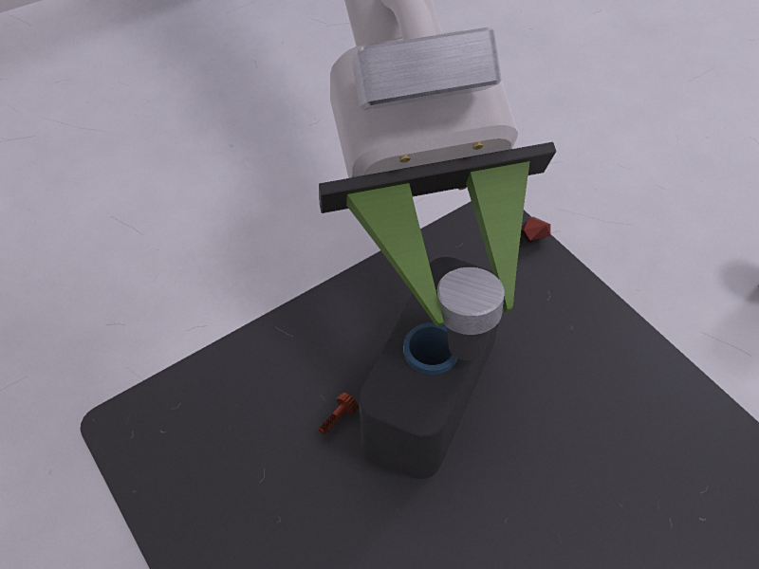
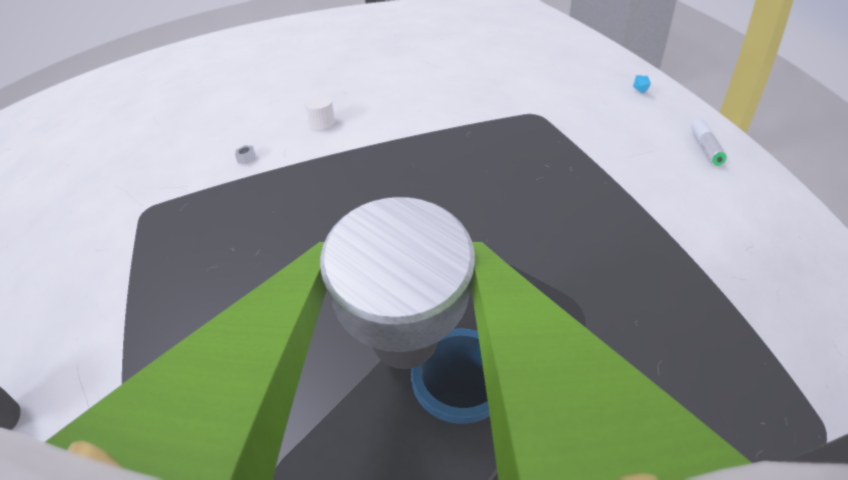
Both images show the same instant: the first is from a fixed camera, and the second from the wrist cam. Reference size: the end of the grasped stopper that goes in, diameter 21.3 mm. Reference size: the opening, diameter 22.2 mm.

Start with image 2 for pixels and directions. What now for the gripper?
Tilt the grasped stopper's top 7° away from the camera, pivoting on its tip. Move the grasped stopper 15.7 mm right and 6.7 mm toward the camera. Then push it straight in.
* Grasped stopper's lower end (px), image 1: (467, 346)
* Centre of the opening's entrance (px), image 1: (431, 345)
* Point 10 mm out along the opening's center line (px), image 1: (432, 334)
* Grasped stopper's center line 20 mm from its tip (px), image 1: (468, 318)
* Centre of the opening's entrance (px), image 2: (462, 370)
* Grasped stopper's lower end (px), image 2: (404, 338)
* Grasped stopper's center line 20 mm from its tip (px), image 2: (401, 302)
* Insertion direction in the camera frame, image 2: [0.01, 0.70, 0.71]
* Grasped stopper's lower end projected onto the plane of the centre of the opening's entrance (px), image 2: (405, 347)
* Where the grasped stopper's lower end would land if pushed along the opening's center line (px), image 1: (466, 351)
